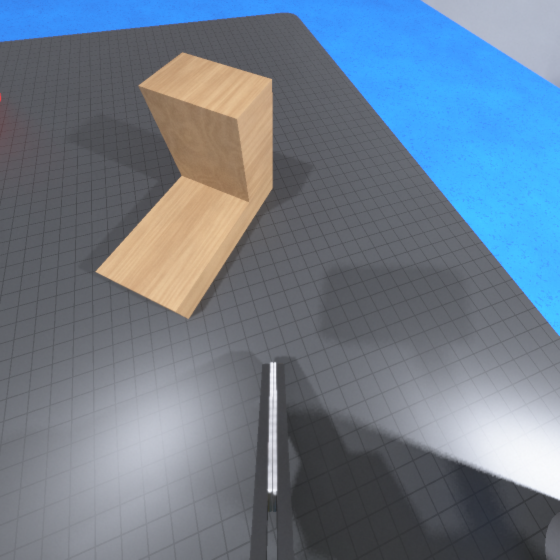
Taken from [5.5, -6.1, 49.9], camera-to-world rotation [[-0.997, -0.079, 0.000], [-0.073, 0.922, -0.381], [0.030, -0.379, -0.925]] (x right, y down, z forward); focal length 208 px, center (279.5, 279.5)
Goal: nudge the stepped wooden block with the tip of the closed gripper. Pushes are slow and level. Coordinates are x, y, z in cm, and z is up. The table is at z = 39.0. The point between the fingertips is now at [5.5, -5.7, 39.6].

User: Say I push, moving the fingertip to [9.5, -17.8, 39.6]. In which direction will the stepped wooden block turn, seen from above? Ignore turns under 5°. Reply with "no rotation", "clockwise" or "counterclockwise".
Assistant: counterclockwise

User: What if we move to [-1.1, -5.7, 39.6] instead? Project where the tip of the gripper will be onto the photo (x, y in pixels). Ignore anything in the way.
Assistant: [417, 385]

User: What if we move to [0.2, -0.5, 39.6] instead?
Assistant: [407, 542]

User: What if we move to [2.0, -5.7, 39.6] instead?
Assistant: [349, 379]
